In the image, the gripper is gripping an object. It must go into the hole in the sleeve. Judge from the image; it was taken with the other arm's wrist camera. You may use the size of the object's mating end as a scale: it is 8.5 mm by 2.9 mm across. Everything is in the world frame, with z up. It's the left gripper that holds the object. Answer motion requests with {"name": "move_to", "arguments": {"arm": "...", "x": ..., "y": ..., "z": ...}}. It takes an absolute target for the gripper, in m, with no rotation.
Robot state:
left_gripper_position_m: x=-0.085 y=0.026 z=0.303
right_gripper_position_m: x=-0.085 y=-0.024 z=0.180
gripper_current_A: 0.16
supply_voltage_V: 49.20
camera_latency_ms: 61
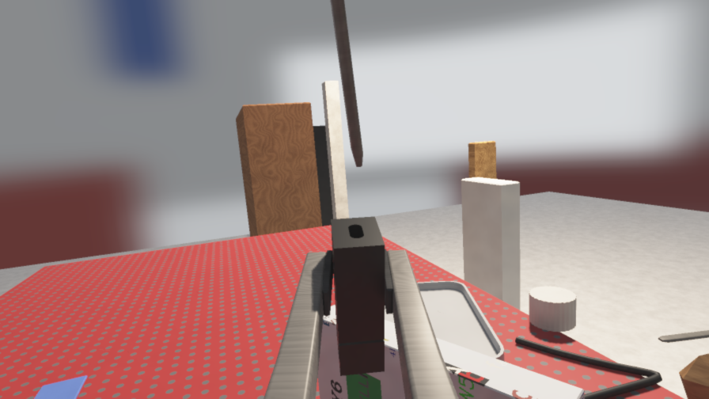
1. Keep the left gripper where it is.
{"name": "move_to", "arguments": {"arm": "left", "x": -0.085, "y": 0.026, "z": 0.303}}
